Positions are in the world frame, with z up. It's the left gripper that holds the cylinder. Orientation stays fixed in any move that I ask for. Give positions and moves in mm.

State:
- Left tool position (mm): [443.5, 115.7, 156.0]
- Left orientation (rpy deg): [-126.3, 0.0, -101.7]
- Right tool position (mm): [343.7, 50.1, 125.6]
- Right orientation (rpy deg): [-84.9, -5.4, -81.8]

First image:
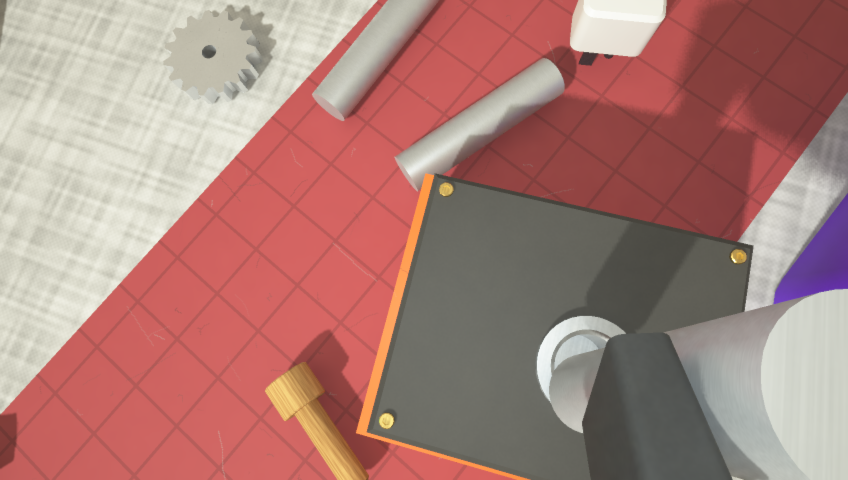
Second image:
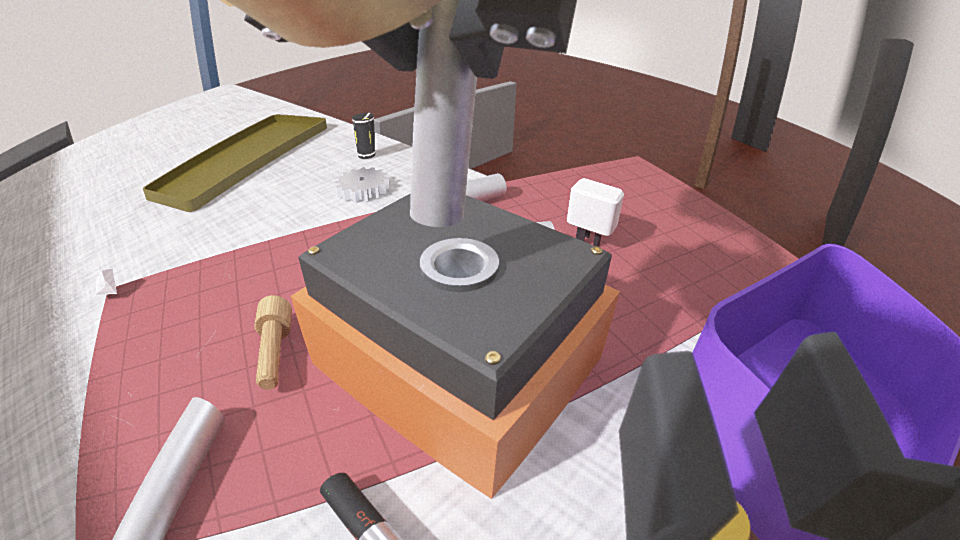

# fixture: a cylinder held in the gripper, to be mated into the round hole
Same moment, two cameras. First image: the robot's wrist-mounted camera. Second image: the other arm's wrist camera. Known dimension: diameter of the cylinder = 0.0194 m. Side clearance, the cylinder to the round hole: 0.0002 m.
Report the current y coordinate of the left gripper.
115.7 mm
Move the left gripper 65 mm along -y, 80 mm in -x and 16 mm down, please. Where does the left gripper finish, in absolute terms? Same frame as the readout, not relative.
[363.5, 50.7, 140.0]
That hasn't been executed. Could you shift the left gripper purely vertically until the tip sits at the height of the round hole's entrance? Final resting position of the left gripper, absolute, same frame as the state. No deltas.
[443.5, 115.7, 134.4]
